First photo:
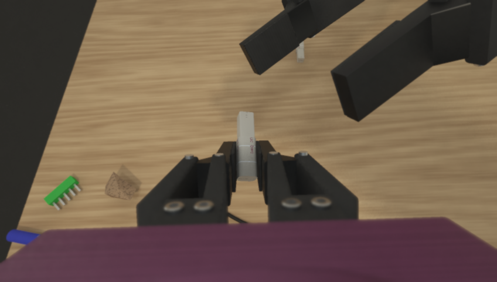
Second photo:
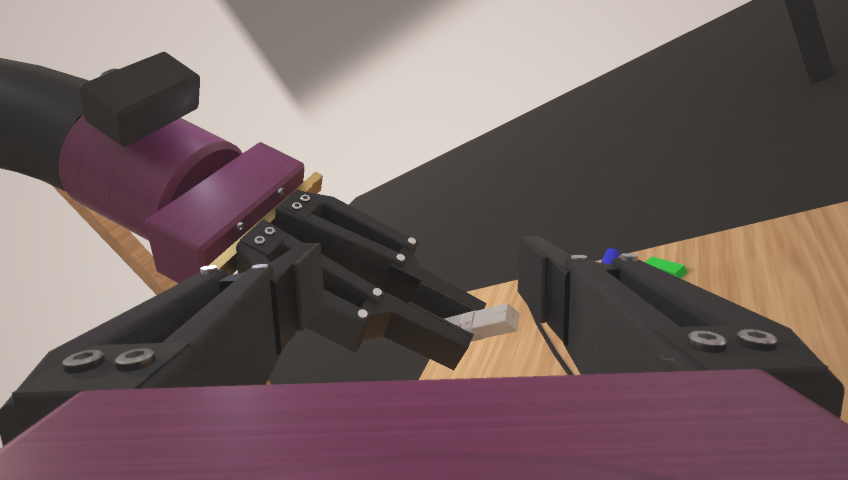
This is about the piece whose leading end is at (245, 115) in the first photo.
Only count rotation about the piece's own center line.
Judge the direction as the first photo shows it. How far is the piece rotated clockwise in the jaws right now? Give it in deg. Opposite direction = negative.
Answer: 13.9
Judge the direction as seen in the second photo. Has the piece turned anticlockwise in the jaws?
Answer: Yes
